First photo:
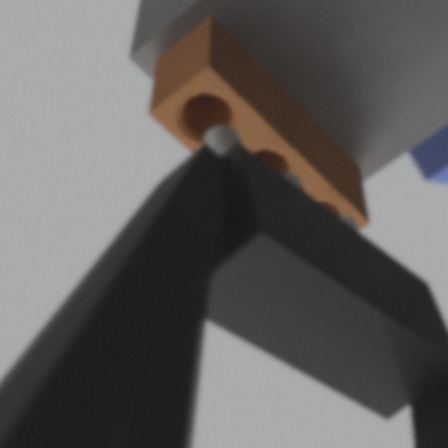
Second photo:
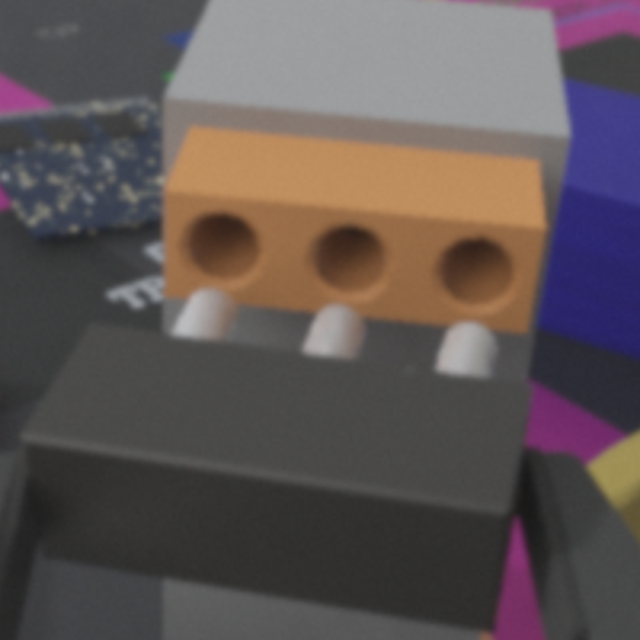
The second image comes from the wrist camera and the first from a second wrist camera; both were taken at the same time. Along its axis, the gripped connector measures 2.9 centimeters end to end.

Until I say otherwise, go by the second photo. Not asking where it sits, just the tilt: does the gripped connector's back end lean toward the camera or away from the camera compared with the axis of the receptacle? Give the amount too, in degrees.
away, 5.5°
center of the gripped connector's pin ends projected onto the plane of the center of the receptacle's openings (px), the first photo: (283,160)
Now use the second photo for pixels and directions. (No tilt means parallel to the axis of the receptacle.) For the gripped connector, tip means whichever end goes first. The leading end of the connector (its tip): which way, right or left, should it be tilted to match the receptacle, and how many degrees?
Left, 7.6°
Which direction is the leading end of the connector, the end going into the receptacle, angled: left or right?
right
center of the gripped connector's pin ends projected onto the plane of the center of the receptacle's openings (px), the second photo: (345,293)
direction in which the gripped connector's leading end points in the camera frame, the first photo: [-0.25, -0.67, 0.70]
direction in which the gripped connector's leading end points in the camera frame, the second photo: [0.22, -0.63, 0.75]
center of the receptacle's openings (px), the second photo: (349,263)
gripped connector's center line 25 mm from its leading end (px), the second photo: (271,505)
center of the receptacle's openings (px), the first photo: (265,172)
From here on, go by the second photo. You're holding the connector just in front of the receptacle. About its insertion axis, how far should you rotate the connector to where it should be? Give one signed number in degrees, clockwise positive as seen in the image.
+3.0°
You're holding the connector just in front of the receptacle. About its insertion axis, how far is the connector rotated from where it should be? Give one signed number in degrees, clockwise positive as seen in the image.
-3.0°
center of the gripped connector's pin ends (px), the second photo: (340,327)
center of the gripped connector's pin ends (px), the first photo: (284,187)
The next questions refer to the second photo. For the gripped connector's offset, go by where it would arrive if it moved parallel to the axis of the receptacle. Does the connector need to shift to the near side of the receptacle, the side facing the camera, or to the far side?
near
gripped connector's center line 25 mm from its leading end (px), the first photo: (325,315)
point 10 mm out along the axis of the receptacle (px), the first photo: (267,214)
